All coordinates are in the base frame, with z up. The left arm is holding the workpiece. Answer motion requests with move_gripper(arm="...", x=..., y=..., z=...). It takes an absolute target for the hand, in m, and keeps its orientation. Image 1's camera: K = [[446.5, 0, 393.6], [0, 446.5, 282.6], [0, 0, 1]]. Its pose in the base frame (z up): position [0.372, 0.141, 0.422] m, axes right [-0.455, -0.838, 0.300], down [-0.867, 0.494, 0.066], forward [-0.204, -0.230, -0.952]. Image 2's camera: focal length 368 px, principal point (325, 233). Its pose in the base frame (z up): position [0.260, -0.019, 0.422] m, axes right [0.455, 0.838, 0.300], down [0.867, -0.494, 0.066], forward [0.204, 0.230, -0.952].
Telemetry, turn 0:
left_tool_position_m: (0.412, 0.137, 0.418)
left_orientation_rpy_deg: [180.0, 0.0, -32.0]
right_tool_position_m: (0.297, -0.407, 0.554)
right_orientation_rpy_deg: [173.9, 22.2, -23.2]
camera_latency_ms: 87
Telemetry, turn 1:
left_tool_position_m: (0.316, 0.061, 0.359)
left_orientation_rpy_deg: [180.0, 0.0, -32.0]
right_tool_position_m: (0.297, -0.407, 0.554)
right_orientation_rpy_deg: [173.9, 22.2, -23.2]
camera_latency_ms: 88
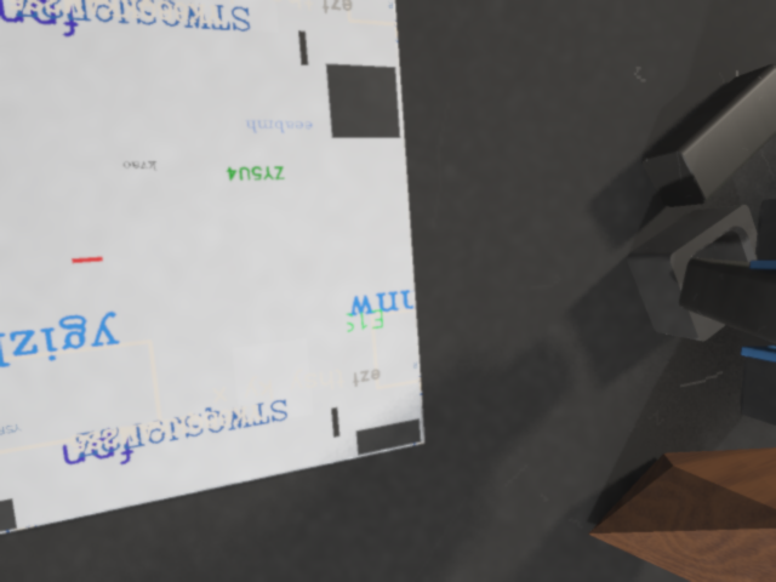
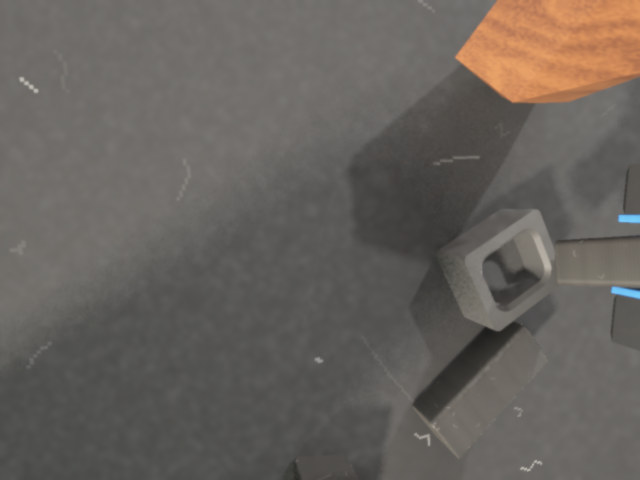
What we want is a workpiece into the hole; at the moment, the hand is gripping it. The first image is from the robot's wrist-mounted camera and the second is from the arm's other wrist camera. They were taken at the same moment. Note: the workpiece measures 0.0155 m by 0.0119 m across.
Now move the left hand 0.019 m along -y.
move_gripper(arm="left", x=0.316, y=0.042, z=0.359)
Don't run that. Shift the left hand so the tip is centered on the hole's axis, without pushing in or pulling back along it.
move_gripper(arm="left", x=0.313, y=0.050, z=0.359)
